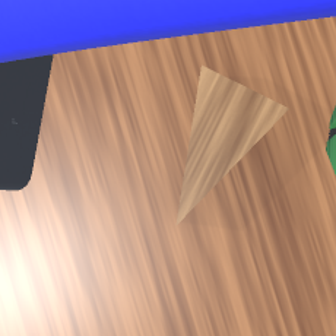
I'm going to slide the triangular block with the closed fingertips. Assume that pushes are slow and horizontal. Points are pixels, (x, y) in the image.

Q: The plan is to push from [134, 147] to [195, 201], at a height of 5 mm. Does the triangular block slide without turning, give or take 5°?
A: No
